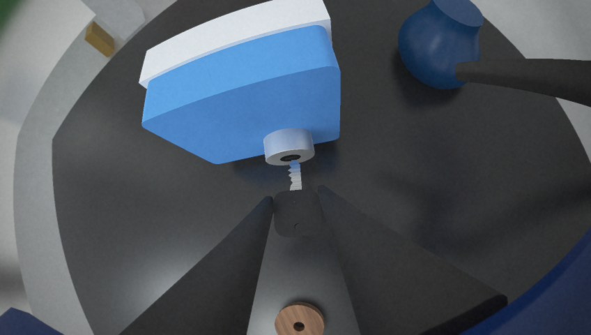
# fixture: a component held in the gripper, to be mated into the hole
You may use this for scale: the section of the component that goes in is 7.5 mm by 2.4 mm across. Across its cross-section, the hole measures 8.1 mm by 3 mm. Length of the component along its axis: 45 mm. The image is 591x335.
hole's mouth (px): (290, 158)
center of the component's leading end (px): (293, 160)
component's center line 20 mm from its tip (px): (295, 193)
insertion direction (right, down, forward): [-0.15, -0.96, 0.25]
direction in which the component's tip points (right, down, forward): [-0.07, -0.95, 0.32]
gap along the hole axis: 0.37 cm
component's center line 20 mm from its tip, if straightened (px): (298, 193)
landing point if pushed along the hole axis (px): (292, 155)
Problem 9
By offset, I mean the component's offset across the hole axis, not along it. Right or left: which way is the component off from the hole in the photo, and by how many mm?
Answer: Right, 1.6 mm
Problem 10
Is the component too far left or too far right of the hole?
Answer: right
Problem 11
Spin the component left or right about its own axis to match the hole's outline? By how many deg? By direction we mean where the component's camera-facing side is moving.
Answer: Can't tell exactly from this view: somewhere between 27° left and 12° right. I'd look again from closer, or from another side.
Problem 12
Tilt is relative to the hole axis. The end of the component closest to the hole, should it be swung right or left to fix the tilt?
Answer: It should be swung left.
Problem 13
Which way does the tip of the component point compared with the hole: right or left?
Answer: Right
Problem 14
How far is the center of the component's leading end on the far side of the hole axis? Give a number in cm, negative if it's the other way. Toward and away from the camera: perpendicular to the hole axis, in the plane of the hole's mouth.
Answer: -0.56
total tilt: 6°
